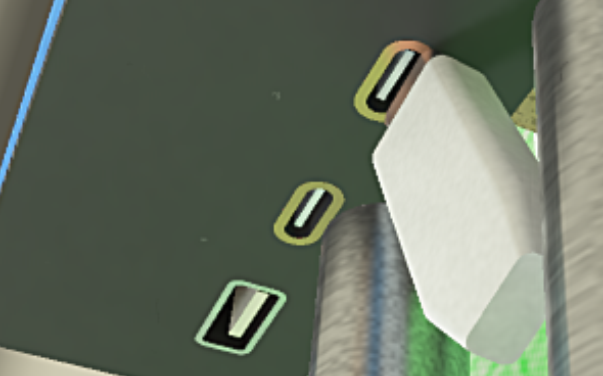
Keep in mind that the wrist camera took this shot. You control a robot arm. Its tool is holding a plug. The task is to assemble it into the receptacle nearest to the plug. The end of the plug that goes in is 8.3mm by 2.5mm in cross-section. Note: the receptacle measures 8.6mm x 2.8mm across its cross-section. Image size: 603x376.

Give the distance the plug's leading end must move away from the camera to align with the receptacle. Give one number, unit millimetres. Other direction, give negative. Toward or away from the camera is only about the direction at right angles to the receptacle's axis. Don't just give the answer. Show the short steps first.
Tip at [414, 90], receptacle at [394, 81]
Gap along the axis ≈ 1.9 mm
Pushed straight in, it lands at [415, 74]
Its miss has a component of 8.1 px towards the camera
Scale that way ≈ 8.06 px/mm
Offset = 8.1 / 8.06 = 1.0 mm
=> 1.0

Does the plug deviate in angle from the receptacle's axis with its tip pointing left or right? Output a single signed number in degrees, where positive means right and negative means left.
-10

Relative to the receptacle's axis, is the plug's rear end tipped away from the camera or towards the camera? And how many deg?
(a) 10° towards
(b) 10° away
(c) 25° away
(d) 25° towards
d

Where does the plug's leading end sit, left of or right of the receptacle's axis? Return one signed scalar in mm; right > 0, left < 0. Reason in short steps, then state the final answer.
Tip at [414, 90], receptacle at [394, 81]
Gap along the axis ≈ 1.9 mm
Pushed straight in, it lands at [415, 74]
Its miss has a component of 20.2 px right
Scale that way ≈ 11.29 px/mm
Offset = 20.2 / 11.29 = 1.8 mm
=> 1.8

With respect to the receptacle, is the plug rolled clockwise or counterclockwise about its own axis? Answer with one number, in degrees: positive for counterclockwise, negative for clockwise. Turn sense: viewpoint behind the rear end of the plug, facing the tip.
-7
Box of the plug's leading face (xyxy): [384, 48, 445, 130]
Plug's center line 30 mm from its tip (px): [490, 251]
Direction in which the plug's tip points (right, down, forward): [-0.23, -0.45, 0.86]
